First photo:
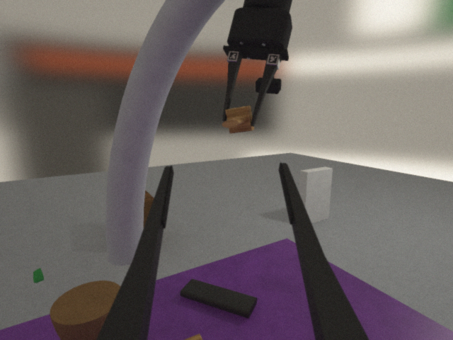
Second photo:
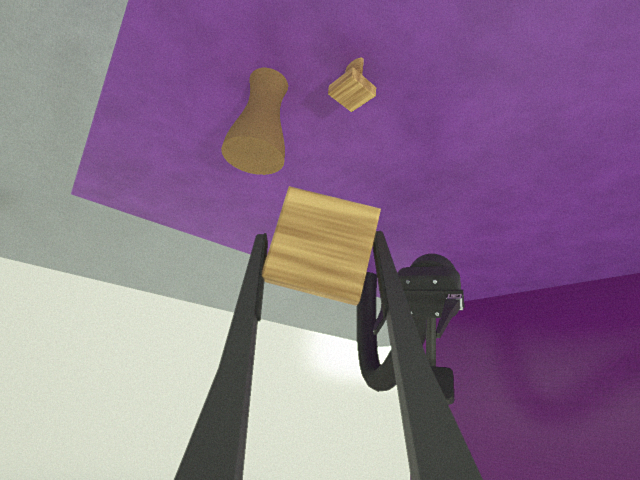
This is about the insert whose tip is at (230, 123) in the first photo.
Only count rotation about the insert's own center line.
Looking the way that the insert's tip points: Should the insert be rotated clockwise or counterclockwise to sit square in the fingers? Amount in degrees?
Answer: Counterclockwise, 16 degrees

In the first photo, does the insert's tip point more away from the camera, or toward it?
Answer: Toward
